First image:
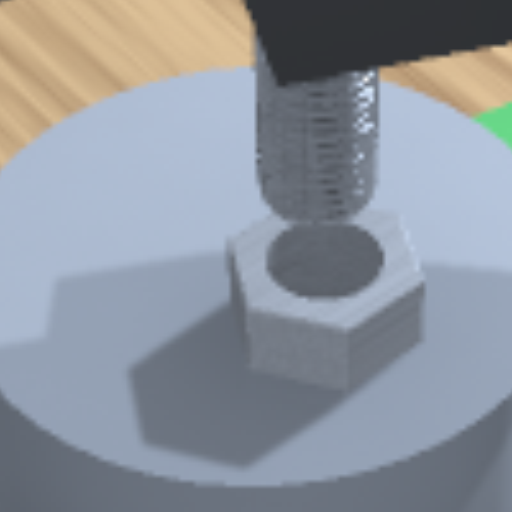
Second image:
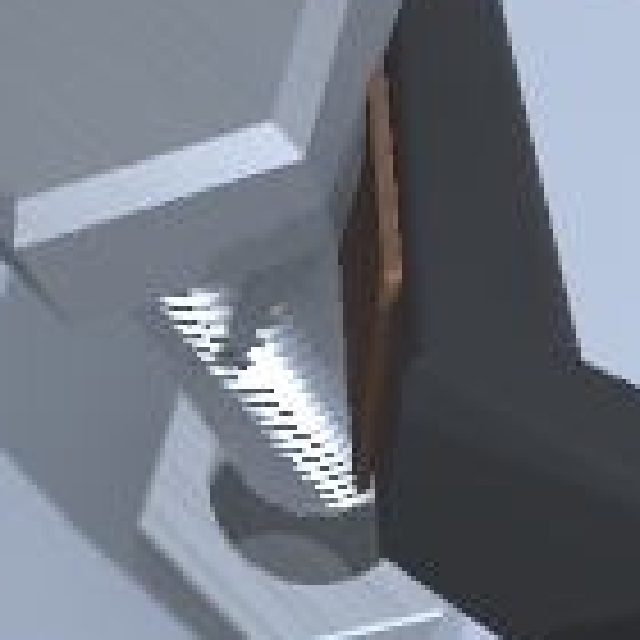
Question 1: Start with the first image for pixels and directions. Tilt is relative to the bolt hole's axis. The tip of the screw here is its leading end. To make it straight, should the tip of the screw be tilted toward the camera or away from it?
The tip should be tilted 14° toward the camera.
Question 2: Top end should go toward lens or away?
away
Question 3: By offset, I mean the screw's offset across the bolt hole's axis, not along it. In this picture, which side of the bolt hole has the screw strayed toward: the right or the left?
It has strayed toward the left.
